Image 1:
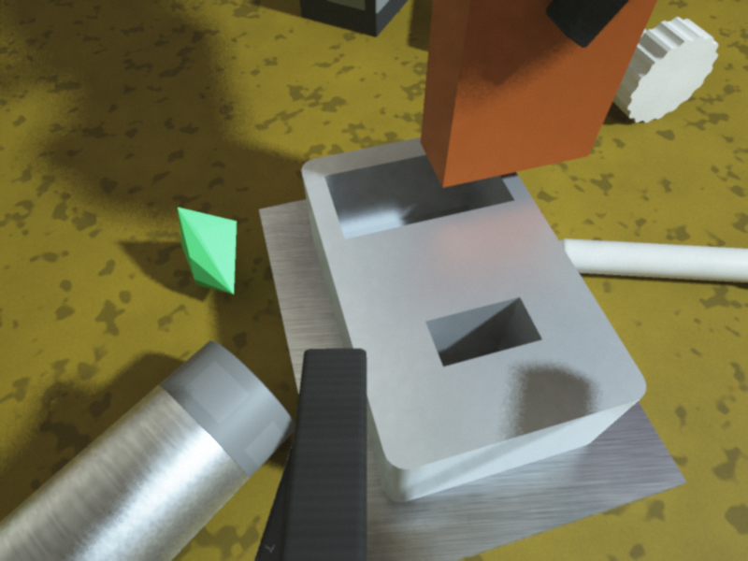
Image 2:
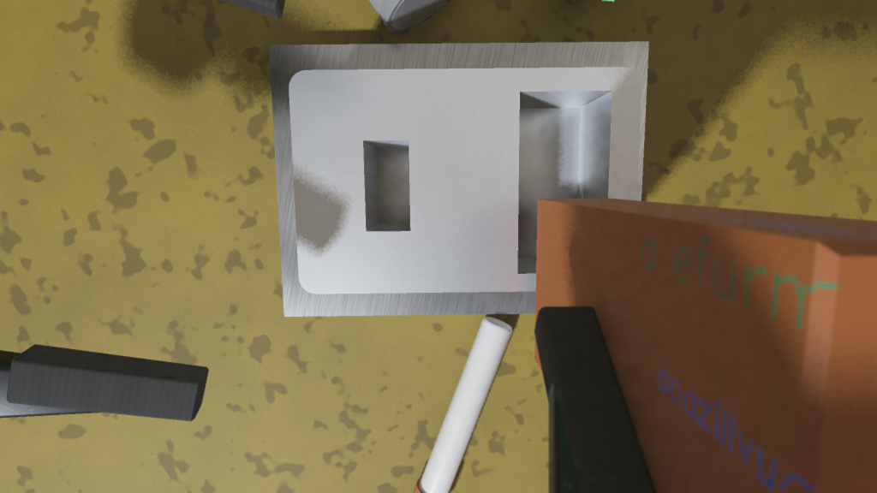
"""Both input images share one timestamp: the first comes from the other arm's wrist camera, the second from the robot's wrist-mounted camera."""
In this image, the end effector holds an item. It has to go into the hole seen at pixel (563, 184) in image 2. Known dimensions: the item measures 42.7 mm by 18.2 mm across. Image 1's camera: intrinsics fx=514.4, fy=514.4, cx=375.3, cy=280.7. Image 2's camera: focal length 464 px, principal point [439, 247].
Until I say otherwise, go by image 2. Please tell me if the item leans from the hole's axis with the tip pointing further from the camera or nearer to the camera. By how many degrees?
Nearer, 0.3°
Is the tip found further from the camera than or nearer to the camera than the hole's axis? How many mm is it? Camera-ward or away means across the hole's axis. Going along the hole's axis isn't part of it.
Further, 9.0 mm
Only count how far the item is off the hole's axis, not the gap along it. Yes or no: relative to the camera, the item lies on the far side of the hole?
Yes
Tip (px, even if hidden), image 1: [502, 152]
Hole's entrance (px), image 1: [417, 187]
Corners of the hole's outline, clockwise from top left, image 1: [324, 175], [480, 143], [514, 200], [344, 239]
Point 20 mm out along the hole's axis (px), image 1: [422, 131]
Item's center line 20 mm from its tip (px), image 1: [518, 90]
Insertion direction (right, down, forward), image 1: [0.00, 0.56, 0.83]
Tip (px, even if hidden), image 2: [569, 279]
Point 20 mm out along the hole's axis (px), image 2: [587, 184]
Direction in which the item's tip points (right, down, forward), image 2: [-0.01, -0.14, 0.99]
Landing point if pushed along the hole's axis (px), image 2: [563, 275]
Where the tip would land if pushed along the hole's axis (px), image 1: [498, 169]
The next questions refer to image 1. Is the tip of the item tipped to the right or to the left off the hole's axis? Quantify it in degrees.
Left, 0.1°
